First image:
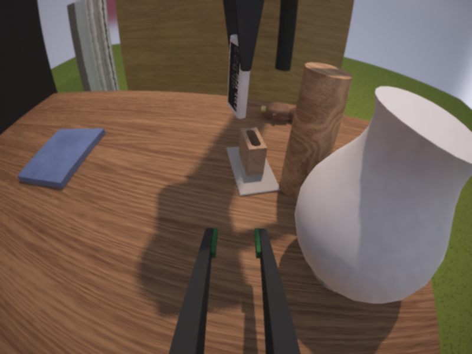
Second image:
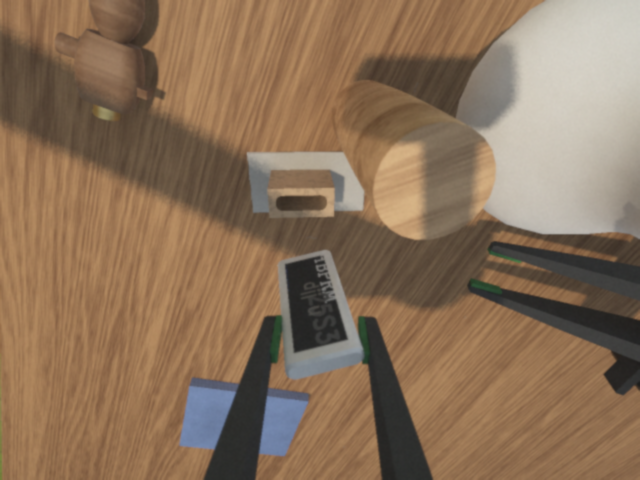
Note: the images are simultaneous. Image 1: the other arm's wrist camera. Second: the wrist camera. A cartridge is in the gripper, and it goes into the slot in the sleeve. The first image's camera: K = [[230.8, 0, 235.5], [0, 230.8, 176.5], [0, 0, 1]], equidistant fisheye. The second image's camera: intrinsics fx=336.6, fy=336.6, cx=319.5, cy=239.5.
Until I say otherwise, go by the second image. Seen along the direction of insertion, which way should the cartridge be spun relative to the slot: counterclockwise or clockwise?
It should be spun clockwise.

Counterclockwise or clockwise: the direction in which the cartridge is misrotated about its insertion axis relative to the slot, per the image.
counterclockwise
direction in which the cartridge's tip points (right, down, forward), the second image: [-0.15, -0.49, 0.86]
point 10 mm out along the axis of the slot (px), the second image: (301, 210)
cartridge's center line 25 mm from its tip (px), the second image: (310, 291)
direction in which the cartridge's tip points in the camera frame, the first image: [-0.06, 0.66, 0.74]
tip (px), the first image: (236, 111)
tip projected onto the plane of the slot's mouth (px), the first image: (234, 139)

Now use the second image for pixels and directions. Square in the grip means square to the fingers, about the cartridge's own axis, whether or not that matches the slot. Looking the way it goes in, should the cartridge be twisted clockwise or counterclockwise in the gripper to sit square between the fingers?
It should be twisted clockwise in the gripper.

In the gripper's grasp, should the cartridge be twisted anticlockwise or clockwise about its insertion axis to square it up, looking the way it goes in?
Clockwise
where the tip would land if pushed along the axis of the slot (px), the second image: (303, 231)
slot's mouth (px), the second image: (301, 203)
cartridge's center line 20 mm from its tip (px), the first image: (237, 90)
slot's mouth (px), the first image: (253, 137)

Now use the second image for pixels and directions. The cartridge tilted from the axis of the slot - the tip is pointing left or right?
left

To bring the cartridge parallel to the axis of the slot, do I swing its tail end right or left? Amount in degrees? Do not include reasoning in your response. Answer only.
5° left
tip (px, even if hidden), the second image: (304, 260)

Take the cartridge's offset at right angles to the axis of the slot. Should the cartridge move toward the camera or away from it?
toward

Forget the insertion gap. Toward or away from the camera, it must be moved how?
Toward the camera

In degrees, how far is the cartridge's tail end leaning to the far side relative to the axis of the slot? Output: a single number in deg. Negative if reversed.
0
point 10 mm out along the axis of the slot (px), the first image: (253, 128)

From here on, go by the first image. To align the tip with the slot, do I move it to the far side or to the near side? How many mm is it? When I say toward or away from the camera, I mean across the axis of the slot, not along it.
6 mm to the far side
